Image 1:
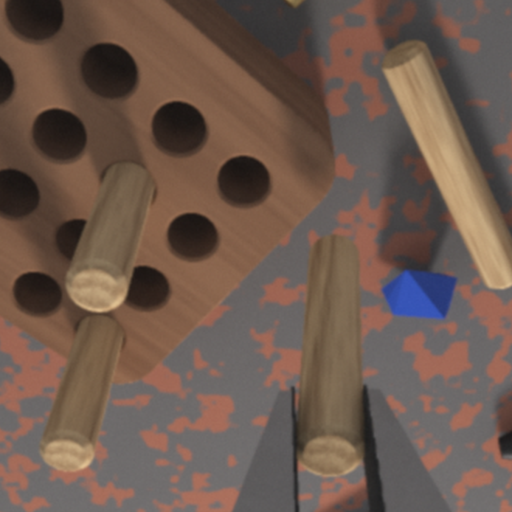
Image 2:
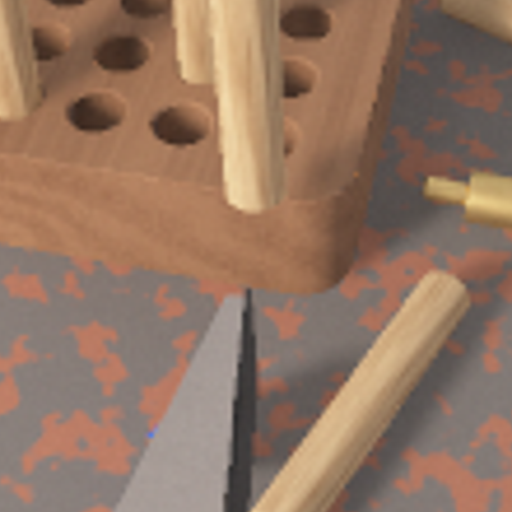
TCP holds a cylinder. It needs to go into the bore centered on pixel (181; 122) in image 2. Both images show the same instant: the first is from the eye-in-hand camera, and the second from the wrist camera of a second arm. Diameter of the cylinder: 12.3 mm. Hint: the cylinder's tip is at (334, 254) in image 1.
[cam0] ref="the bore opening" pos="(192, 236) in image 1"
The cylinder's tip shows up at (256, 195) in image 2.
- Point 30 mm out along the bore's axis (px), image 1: (182, 298)
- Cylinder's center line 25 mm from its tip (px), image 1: (332, 307)
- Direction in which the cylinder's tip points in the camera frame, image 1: [0.06, -0.55, 0.83]
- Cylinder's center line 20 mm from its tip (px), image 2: (251, 121)
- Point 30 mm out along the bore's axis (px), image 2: (174, 20)
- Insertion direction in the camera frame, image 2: [-0.04, 0.66, 0.75]
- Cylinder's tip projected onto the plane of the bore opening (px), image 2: (257, 226)
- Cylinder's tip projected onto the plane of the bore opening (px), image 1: (332, 236)
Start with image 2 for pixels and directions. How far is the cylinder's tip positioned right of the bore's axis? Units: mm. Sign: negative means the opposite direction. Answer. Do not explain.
15.0
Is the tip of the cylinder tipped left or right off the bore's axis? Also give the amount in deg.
1.4° right
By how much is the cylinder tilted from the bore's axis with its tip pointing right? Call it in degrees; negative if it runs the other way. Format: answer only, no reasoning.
1.4
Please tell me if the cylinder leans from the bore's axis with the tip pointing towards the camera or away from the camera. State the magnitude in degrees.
3.6° towards
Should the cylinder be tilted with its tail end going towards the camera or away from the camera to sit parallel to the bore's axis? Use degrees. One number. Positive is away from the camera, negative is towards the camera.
-3.6
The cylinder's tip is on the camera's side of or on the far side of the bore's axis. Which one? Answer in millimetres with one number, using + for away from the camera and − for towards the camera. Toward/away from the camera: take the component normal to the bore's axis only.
-31.9
